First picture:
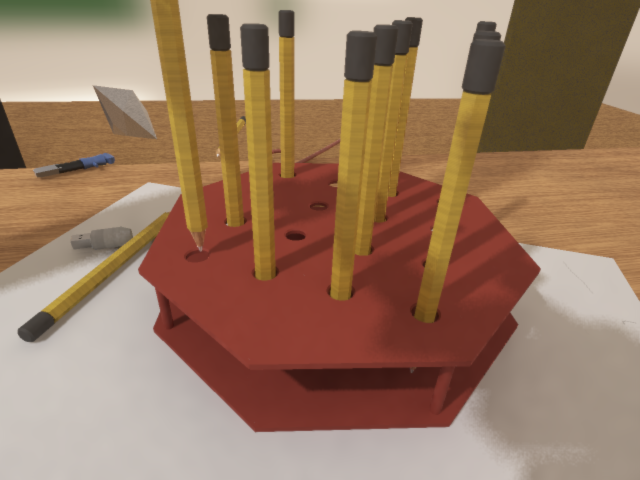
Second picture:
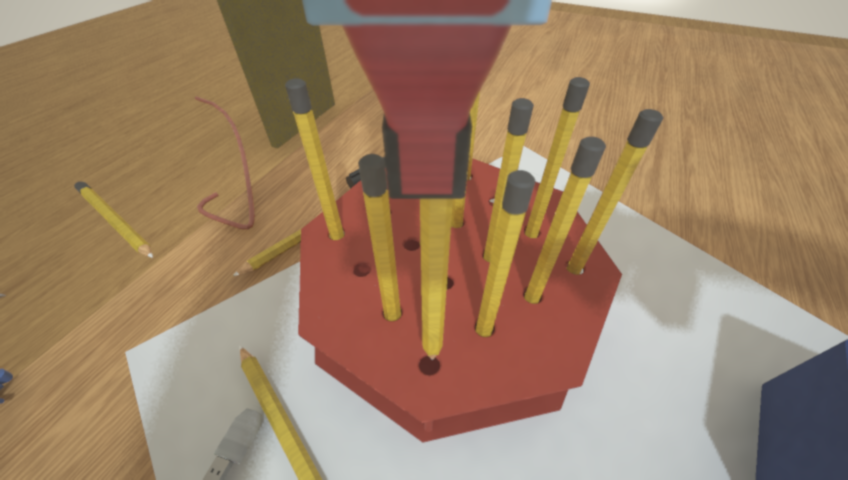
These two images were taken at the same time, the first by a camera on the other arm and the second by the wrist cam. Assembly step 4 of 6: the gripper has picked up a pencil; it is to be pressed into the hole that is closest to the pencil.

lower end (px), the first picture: (201,250)
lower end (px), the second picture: (432,358)
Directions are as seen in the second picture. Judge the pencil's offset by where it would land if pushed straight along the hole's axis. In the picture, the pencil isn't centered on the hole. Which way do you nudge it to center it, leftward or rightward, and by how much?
Leftward, 1.4 mm
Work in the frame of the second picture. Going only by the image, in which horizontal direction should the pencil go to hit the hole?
Leftward
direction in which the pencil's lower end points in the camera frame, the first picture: [-0.04, 0.85, 0.53]
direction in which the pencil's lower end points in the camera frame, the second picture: [0.00, 0.66, 0.75]
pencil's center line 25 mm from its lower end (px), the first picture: (194,205)
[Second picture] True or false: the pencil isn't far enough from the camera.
False
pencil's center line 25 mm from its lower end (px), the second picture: (432,335)
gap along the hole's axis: 2.6 mm
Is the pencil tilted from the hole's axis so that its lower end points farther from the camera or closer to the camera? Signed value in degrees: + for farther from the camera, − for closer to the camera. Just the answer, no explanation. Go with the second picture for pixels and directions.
0
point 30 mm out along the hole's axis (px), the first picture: (189,200)
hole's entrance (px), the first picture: (197,254)
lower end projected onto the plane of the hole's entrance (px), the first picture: (201,255)
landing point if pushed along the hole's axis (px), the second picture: (432,360)
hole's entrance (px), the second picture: (429,363)
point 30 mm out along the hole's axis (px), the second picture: (429,336)
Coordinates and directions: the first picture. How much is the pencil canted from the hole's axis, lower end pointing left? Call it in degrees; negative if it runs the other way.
0
